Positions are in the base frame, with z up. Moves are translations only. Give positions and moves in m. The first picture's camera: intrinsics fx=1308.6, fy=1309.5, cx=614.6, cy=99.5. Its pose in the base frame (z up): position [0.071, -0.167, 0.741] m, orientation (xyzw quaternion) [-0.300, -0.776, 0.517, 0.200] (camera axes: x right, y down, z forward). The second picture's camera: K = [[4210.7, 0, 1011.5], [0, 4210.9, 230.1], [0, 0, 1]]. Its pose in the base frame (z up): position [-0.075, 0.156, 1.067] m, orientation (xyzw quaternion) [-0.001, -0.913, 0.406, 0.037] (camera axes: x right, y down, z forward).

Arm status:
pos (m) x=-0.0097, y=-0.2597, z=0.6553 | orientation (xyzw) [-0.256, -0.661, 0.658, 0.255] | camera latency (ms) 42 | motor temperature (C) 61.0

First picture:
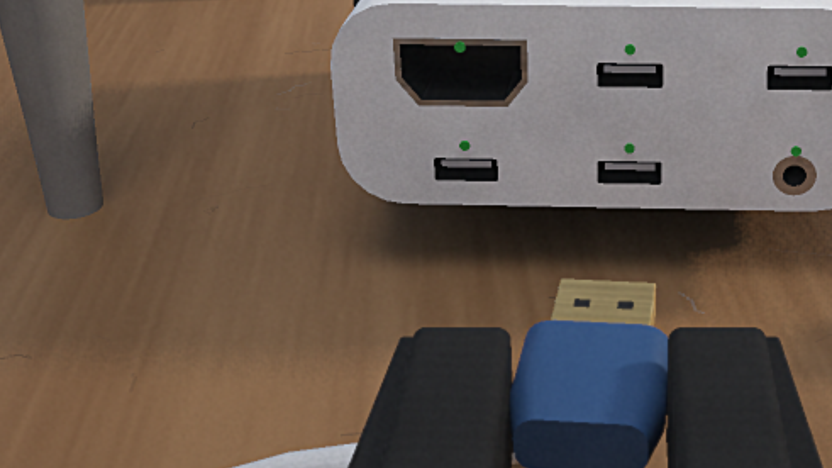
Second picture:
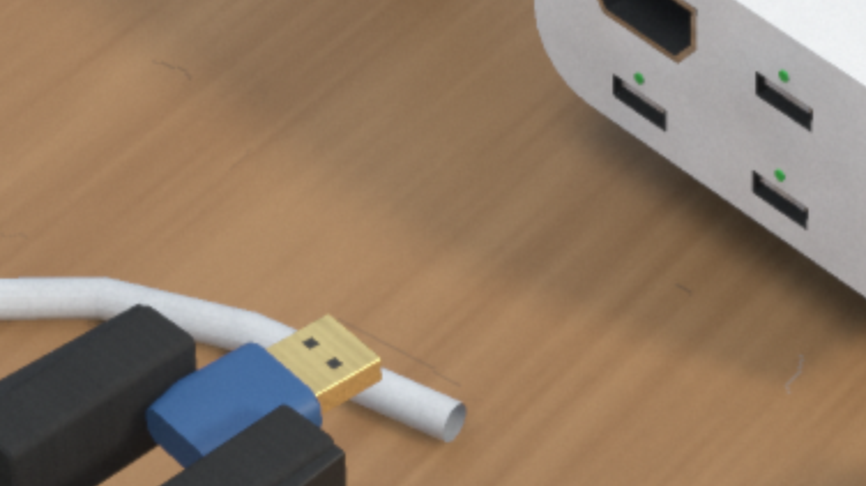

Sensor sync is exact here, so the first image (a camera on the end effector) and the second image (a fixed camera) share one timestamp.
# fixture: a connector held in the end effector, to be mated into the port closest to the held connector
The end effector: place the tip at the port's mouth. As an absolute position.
x=-0.0691, y=-0.3196, z=0.6516

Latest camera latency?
42 ms

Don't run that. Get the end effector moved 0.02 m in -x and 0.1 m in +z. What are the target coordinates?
x=-0.0297, y=-0.2597, z=0.7553
